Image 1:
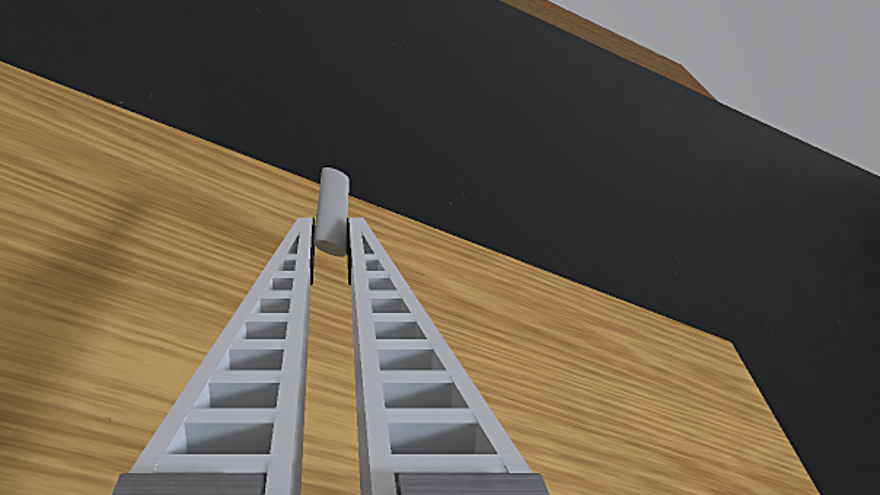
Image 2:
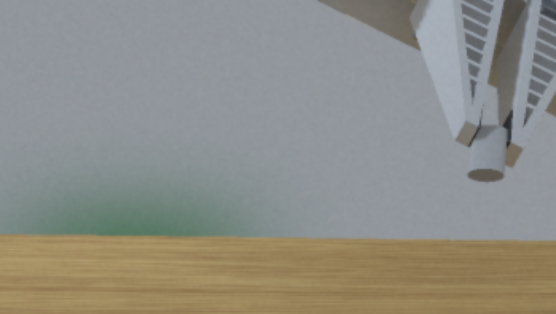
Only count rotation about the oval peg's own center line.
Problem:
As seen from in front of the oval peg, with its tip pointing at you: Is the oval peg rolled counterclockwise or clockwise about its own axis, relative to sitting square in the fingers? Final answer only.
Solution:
counterclockwise
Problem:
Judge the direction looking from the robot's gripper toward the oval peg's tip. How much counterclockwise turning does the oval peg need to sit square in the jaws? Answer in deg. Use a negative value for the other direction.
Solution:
25.5
